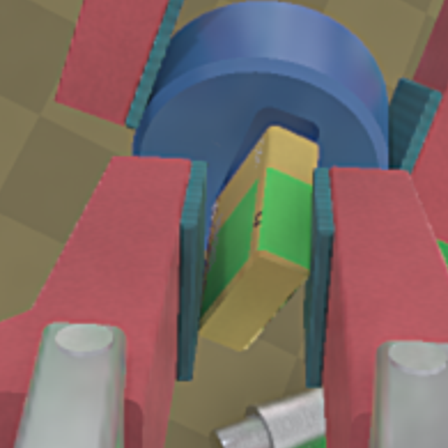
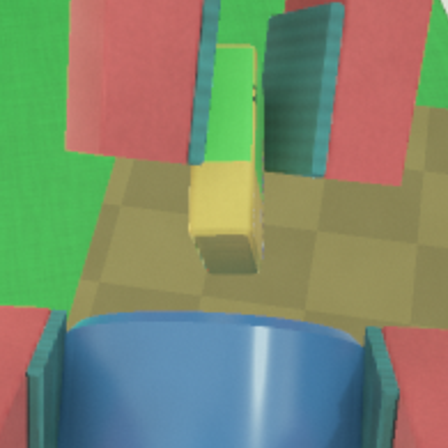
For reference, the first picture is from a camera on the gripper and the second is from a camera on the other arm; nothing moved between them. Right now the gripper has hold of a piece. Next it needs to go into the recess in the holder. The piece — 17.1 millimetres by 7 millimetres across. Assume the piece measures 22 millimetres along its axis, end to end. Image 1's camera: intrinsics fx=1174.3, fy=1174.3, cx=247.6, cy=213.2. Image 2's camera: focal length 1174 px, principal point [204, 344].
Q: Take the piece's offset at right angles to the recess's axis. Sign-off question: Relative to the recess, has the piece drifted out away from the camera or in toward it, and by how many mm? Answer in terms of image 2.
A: In toward the camera, 4.7 mm

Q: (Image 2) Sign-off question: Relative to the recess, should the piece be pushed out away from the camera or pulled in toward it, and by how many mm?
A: Out away from the camera, 4.7 mm

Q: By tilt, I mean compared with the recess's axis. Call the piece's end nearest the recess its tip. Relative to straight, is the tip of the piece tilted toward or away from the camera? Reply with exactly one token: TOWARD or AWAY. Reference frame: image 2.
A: TOWARD

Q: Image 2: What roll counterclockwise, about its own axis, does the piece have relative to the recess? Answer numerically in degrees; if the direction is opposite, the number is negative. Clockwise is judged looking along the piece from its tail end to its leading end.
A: -7

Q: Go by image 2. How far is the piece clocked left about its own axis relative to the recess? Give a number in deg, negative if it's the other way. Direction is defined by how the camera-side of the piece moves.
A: +7

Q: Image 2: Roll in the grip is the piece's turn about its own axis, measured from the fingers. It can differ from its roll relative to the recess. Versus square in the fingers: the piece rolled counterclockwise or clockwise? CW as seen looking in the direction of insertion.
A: Clockwise
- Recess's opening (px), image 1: [266, 167]
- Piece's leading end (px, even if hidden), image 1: [264, 175]
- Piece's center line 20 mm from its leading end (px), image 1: [251, 291]
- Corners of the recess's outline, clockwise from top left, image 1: [261, 102], [324, 126], [271, 226], [211, 205]
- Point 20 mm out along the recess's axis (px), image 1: [254, 265]
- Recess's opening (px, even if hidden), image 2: [210, 332]
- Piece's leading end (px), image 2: [227, 255]
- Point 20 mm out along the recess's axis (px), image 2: [219, 167]
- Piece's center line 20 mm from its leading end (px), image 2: [231, 93]
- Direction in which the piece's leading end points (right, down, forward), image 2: [-0.03, 0.98, -0.21]
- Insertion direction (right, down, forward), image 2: [-0.05, 0.99, -0.13]
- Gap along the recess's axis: 0.0083 m
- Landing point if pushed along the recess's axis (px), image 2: [223, 326]
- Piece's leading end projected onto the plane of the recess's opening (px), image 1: [269, 137]
